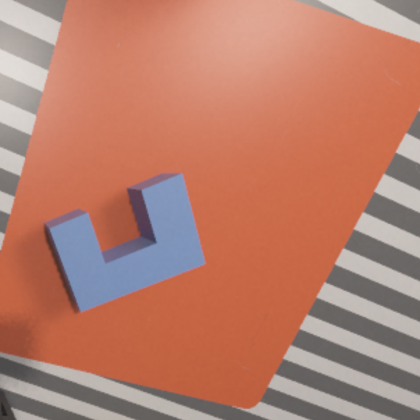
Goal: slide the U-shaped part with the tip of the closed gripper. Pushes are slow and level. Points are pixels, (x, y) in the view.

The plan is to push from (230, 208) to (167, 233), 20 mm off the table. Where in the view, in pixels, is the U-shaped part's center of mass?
(123, 247)

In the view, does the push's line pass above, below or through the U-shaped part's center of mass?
Through it

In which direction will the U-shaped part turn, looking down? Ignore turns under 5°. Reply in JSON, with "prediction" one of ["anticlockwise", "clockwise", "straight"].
{"prediction": "straight"}
